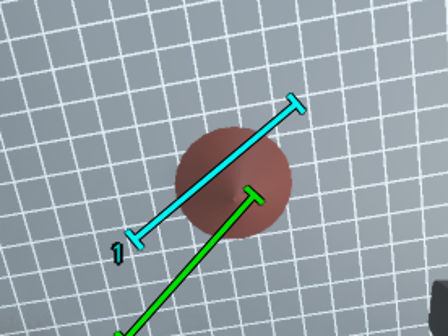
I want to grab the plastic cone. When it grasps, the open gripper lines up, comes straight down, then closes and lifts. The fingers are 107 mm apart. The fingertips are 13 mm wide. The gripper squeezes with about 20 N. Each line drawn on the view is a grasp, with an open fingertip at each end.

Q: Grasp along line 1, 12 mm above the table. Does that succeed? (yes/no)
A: no
